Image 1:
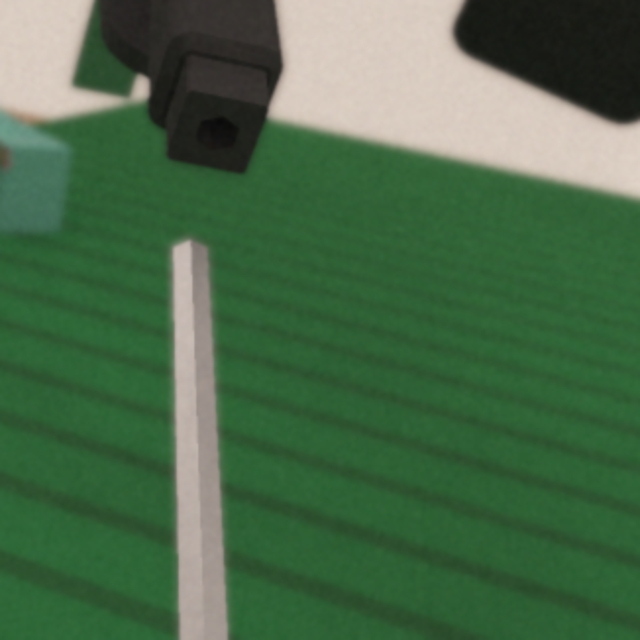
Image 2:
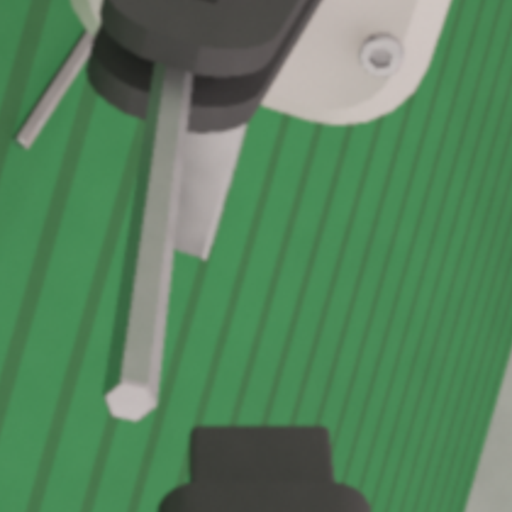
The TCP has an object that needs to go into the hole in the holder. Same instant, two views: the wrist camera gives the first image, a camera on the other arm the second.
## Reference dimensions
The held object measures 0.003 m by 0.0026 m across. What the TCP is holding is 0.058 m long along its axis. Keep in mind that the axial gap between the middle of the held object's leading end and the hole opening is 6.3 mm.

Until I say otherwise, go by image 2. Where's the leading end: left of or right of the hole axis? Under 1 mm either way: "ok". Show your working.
Leading end at [129, 402], hole at [258, 476]
Gap along the axis ≈ 6.3 mm
Pushed straight in, it lands at [124, 482]
Its miss has a component of 134.7 px left
Scale that way ≈ 19.76 px/mm
Offset = 134.7 / 19.76 = 6.8 mm
Answer: left
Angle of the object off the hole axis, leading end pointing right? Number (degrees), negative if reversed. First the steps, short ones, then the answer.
Leading end at [129, 402]
30 mm back along its center line: [165, 129]
If it were straight, that would be at [146, 127]
The difference has a component of 19.5 px right
At about 14.0 px/mm, that's 19.5 / 14.0 = 1.4 mm
Its tail end leans asin(1.4 / 30) = 3° that way, so its leading end points left
Answer: -3
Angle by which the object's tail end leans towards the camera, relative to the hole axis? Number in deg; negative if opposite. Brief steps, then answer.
Leading end at [129, 402]
30 mm back along its center line: [165, 129]
If it were straight, that would be at [146, 127]
The difference has a component of 1.6 px away from the camera
At about 12.2 px/mm, that's 1.6 / 12.2 = 0.1 mm
Its tail end leans asin(0.1 / 30) = 0° that way
Answer: 0
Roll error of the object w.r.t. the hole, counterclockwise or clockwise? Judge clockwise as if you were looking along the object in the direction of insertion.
counterclockwise
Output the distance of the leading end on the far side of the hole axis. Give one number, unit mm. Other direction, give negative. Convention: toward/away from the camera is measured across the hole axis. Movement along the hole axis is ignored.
0.5
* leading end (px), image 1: [190, 252]
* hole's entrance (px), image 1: [217, 133]
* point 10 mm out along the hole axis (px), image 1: [221, 222]
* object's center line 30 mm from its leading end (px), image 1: [202, 609]
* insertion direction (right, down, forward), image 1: [0.00, -0.58, 0.81]
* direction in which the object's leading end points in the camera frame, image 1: [-0.01, -0.54, 0.84]
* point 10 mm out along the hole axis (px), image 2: [252, 353]
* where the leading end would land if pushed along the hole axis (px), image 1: [188, 198]
